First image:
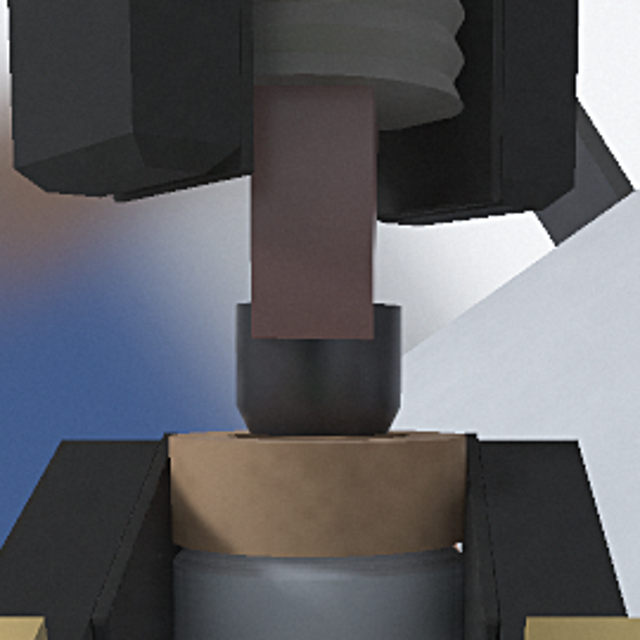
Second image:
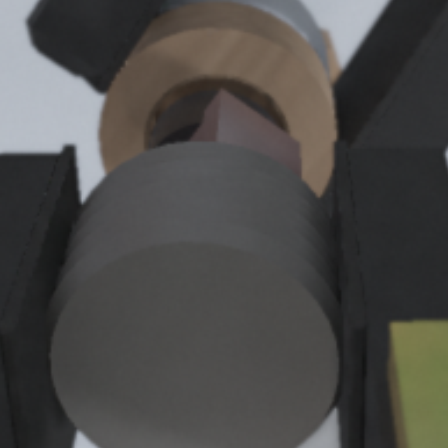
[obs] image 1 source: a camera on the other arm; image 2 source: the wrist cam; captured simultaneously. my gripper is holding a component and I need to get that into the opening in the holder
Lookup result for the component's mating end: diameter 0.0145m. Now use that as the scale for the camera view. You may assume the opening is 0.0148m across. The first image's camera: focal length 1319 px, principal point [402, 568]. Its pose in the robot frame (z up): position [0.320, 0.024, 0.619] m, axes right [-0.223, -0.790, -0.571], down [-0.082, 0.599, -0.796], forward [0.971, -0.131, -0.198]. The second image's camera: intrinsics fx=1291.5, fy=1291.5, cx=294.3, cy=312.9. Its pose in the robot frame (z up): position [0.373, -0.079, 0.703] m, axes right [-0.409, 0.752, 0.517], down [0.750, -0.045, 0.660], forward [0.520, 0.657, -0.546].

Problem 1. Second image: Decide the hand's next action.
It's lined up and straight, so push it straight in.
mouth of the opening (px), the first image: [319, 435]
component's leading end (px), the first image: [318, 433]
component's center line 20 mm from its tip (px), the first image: [318, 199]
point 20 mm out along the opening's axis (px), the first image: [316, 202]
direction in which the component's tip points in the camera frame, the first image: [-0.01, 0.99, 0.15]
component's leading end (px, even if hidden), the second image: [217, 144]
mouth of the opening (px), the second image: [217, 143]
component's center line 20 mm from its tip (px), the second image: [208, 228]
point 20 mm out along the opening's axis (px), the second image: [210, 228]
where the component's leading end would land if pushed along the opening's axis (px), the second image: [217, 144]
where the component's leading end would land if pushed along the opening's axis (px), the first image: [318, 435]
